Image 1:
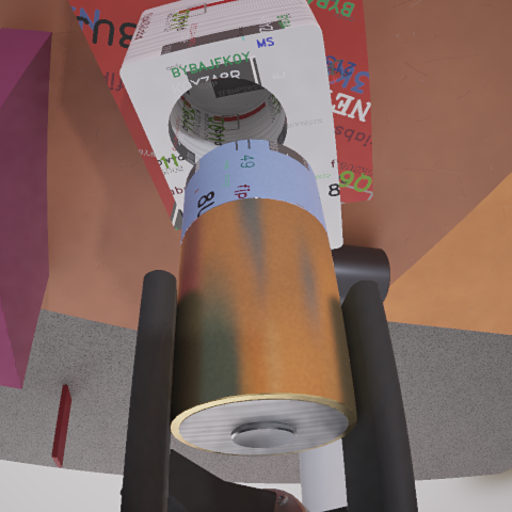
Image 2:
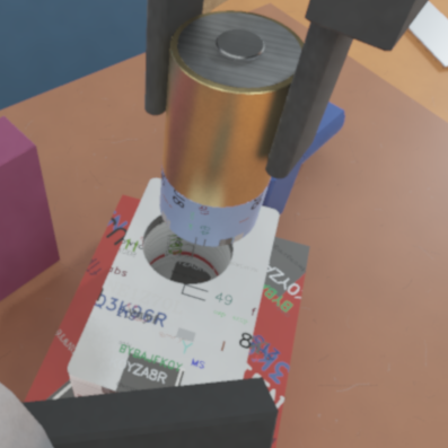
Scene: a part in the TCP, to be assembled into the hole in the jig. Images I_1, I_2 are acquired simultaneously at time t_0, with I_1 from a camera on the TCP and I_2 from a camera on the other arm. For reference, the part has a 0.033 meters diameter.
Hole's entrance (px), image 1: (227, 129)
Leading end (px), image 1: (251, 192)
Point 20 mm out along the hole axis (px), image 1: (229, 171)
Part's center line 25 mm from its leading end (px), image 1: (256, 270)
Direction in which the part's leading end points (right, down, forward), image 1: [0.02, -0.83, 0.56]
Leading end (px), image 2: (208, 206)
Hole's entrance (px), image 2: (187, 244)
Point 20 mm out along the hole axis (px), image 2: (192, 212)
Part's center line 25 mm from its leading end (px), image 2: (218, 153)
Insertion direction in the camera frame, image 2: [-0.03, 0.60, 0.80]
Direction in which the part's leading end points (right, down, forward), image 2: [-0.03, 0.60, 0.80]
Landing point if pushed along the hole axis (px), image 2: (199, 251)
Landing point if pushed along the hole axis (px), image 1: (246, 130)

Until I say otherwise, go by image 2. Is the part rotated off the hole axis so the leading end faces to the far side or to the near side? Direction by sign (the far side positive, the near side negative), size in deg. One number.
0.0

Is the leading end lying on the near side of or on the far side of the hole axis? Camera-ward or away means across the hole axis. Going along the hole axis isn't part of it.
Near side

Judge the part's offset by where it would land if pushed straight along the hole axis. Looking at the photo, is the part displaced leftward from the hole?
No
